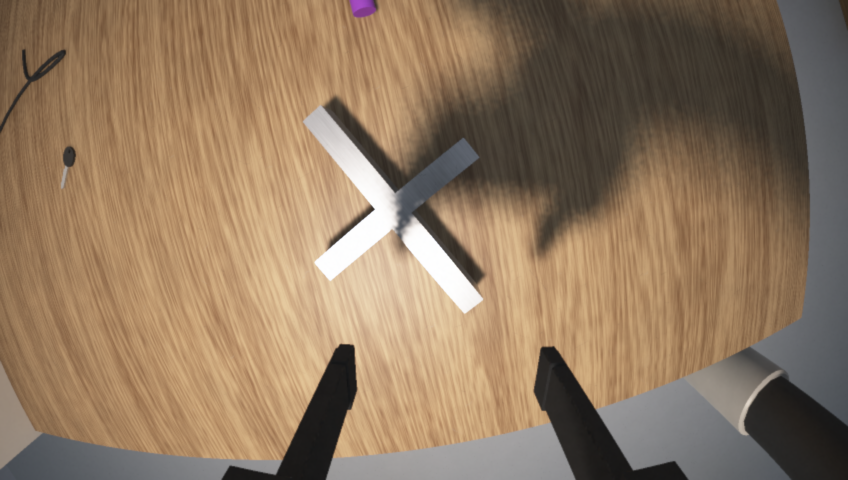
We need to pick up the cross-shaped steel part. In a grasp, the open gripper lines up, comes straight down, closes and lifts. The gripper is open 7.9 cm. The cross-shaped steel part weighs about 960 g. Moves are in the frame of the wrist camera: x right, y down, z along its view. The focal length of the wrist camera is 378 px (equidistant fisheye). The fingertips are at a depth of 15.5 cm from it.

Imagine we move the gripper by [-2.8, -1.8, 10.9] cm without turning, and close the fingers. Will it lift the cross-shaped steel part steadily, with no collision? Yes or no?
No

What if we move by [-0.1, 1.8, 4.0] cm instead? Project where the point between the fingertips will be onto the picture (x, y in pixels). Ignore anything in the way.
[440, 377]

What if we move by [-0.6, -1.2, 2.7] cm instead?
[432, 329]
